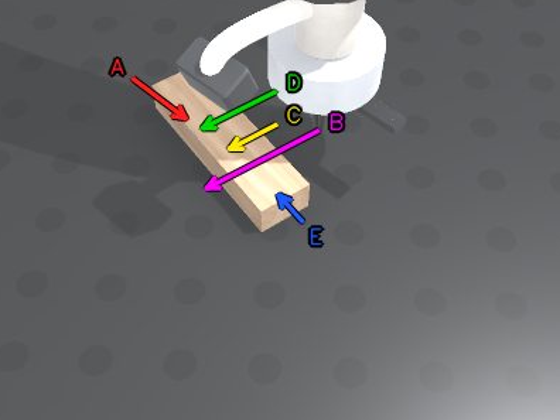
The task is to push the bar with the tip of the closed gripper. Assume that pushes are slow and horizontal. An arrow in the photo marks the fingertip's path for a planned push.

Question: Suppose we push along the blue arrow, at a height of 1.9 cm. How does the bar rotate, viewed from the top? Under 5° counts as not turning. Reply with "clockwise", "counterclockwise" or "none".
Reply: none
